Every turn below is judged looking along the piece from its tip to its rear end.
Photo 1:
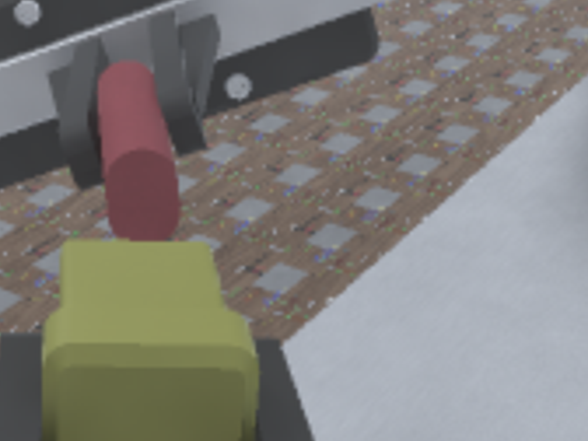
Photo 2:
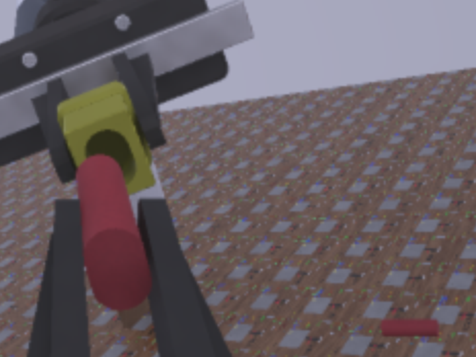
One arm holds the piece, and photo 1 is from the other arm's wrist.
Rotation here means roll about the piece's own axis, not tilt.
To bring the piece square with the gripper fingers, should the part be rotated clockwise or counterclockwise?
Counterclockwise
